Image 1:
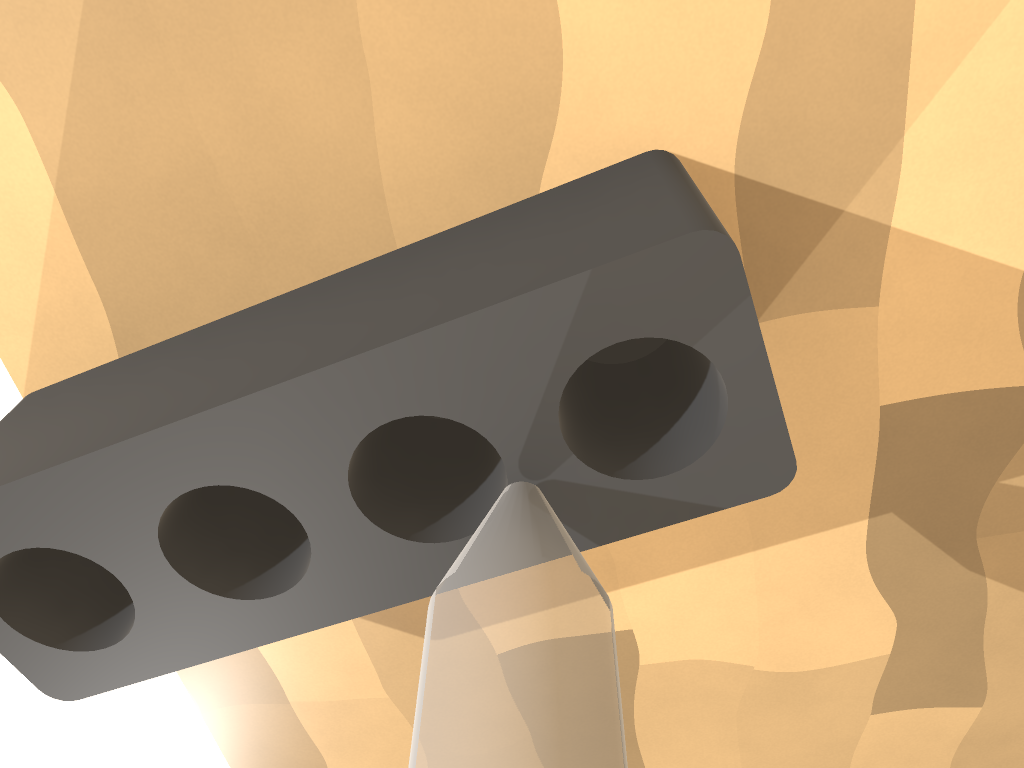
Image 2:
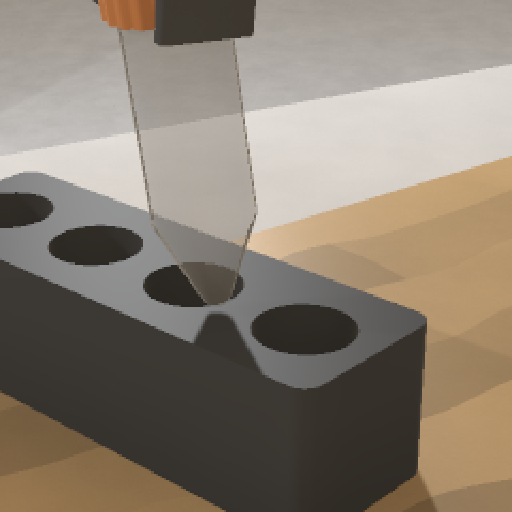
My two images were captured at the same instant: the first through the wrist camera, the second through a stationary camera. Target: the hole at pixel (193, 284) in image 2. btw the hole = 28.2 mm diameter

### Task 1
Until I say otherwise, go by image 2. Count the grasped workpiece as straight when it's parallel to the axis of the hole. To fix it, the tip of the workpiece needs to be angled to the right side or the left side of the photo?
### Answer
It needs to be angled to the left side.

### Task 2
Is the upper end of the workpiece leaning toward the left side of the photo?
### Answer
Yes

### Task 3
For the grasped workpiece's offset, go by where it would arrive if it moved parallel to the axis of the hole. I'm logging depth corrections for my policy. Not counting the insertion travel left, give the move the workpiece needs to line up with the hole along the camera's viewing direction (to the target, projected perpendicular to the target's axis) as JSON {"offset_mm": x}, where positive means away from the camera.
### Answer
{"offset_mm": 15.4}

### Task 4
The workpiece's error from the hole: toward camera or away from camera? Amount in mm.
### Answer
Toward camera, 15.4 mm.

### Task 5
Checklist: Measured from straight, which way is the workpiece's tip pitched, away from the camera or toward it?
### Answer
The tip is pitched 2° away from the camera.

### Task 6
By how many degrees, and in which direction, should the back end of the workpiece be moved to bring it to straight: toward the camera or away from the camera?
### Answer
2°, away from the camera

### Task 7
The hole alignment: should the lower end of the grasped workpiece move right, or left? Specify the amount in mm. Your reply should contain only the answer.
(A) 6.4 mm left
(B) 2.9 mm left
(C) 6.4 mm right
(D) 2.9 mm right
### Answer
A
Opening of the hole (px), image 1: (427, 482)
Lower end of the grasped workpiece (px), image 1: (522, 495)
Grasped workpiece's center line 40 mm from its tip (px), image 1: (519, 712)
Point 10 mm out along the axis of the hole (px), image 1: (422, 519)
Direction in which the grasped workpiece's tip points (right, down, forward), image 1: [0.02, -0.62, 0.79]
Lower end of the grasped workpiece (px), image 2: (217, 299)
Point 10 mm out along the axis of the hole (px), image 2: (192, 251)
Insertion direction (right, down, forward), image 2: [0.03, 0.90, 0.44]
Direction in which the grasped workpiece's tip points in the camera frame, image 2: [0.16, 0.87, 0.46]
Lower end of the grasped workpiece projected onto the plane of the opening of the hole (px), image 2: (217, 309)
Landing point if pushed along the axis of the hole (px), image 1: (522, 485)
